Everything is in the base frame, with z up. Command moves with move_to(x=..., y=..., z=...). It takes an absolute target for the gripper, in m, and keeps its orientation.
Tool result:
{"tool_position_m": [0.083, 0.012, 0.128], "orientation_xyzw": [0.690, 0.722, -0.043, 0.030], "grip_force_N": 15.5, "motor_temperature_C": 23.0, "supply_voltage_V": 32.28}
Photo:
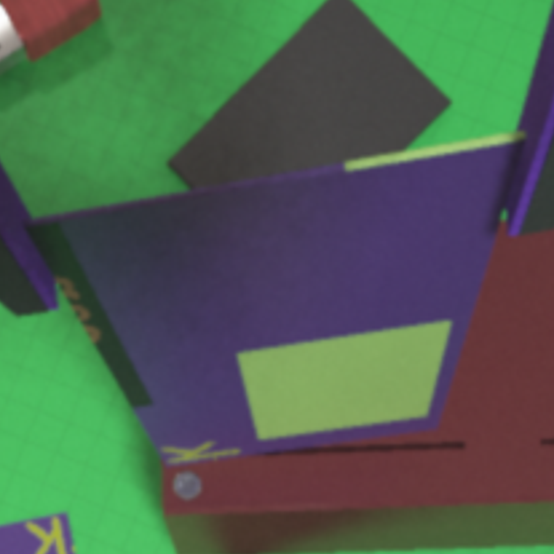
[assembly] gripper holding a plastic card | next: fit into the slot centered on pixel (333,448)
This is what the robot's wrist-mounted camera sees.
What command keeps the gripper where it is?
move_to(x=0.083, y=0.012, z=0.128)
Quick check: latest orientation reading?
[0.690, 0.722, -0.043, 0.030]
